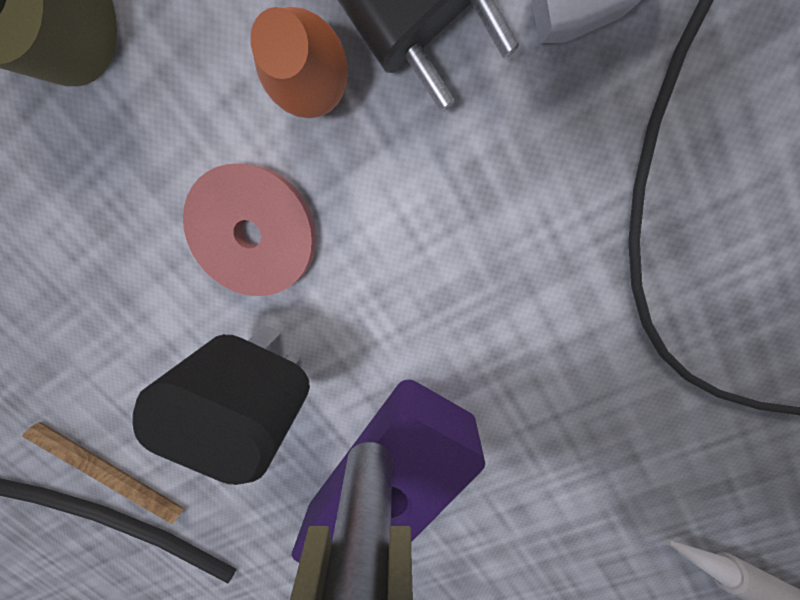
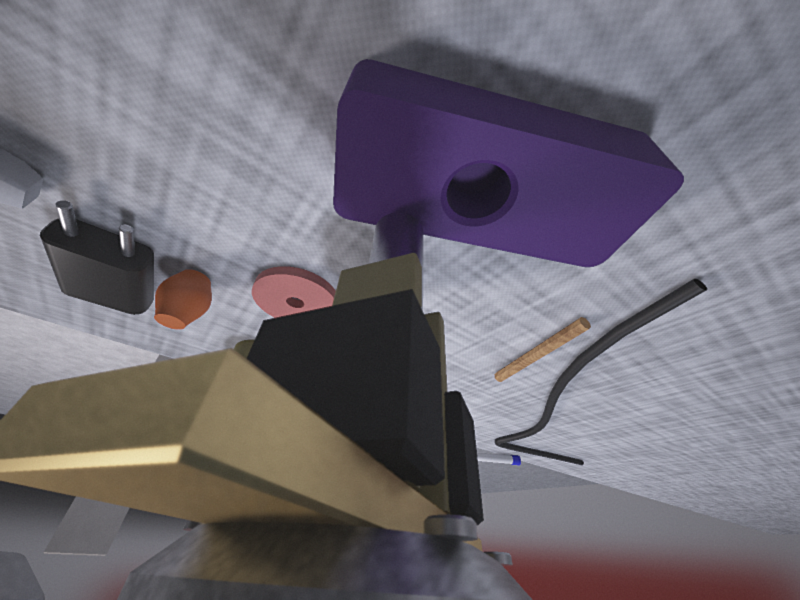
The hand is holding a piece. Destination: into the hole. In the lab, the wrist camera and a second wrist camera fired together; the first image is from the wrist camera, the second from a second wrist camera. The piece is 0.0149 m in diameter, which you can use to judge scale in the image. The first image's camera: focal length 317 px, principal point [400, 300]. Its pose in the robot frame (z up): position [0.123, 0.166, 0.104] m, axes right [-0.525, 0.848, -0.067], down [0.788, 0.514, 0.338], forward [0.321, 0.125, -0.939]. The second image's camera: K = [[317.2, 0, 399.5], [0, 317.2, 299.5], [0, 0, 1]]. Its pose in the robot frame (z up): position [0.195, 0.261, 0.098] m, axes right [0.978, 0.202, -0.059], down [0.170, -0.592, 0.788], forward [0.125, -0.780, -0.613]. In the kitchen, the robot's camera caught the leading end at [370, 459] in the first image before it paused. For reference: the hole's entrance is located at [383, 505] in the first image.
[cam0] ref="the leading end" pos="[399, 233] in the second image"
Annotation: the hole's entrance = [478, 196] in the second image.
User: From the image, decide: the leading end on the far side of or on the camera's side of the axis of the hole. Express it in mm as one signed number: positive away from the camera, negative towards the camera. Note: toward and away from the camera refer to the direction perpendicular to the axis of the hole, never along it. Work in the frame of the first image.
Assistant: -24
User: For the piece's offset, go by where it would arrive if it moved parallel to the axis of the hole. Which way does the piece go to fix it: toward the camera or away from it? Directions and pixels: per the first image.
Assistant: Away from the camera, 24 mm.
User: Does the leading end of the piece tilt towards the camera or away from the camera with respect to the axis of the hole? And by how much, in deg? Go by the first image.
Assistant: 1.1° towards
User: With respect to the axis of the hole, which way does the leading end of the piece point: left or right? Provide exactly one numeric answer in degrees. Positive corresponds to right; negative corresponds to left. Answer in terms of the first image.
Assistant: -4.0
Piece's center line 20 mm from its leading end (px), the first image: [363, 520]
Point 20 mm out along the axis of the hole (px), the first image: [376, 567]
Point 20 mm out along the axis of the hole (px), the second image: [486, 245]
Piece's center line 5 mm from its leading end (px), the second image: [398, 244]
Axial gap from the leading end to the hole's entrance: 3 mm
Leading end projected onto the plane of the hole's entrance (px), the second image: [399, 228]
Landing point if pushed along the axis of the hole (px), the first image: [371, 453]
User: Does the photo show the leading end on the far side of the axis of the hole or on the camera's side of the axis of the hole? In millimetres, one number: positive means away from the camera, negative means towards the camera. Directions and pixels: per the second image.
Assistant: 10
